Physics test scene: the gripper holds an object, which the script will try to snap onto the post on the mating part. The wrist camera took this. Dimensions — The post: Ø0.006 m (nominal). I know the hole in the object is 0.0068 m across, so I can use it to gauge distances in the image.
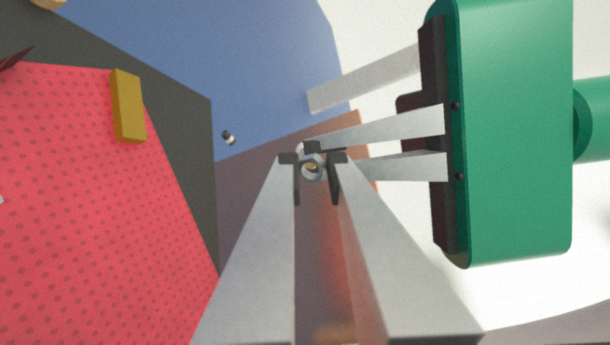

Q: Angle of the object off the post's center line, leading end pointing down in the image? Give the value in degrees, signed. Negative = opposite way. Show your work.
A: Leading end at (313, 165)
10 mm back along its center line: (307, 177)
If it were straight, that would be at (315, 168)
The difference has a component of 8.7 px down in the image
At about 2.83 px/mm, that's 8.7 / 2.83 = 3.1 mm
Its back end leans asin(3.1 / 10) = 18° that way, so its leading end points up in the image
Final answer: -18
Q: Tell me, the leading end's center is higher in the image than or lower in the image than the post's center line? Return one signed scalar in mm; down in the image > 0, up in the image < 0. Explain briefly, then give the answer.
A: Leading end at (313, 165), post at (310, 163)
Gap along the axis ≈ 20.1 mm
Pushed straight on, it lands at (310, 160)
Its miss has a component of 2.8 px up in the image
Scale that way ≈ 2.17 px/mm
Offset = 2.8 / 2.17 = 1.3 mm
Final answer: -1.3
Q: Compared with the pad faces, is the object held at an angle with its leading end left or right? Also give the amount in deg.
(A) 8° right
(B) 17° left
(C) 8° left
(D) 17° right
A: D
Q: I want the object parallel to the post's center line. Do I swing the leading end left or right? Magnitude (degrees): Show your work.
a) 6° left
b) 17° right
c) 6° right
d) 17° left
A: Leading end at (313, 165)
10 mm back along its center line: (307, 177)
If it were straight, that would be at (315, 168)
The difference has a component of 8.2 px left
At about 2.85 px/mm, that's 8.2 / 2.85 = 2.9 mm
Its back end leans asin(2.9 / 10) = 17° that way, so its leading end points right
Final answer: d
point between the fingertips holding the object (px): (312, 160)
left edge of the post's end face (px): (304, 163)
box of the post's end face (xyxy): [304, 156, 316, 169]
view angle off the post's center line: 7°
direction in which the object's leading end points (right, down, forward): [0.25, -0.43, 0.87]
